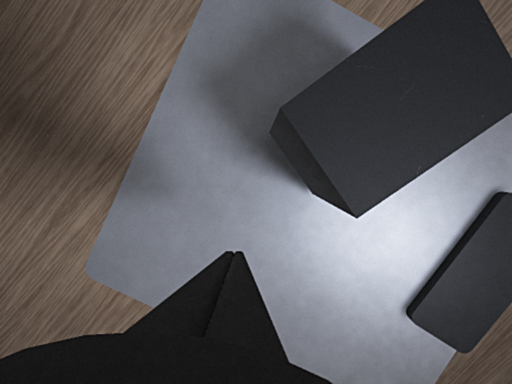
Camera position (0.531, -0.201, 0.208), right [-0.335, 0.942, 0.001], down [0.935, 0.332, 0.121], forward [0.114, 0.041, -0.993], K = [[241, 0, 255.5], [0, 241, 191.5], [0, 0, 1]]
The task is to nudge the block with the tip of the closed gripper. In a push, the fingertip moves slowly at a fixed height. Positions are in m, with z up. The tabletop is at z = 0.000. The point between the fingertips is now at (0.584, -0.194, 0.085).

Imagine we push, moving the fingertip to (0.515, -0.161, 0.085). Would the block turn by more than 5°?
No.

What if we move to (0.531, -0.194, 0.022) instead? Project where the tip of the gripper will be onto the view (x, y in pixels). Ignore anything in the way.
(264, 165)

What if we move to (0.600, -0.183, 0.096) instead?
(243, 306)

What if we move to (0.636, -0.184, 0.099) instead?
(218, 372)

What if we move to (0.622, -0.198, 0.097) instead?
(200, 336)

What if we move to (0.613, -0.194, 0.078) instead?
(218, 301)

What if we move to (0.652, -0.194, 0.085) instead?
(195, 370)

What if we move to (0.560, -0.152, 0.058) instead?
(312, 230)

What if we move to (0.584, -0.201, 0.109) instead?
(214, 278)
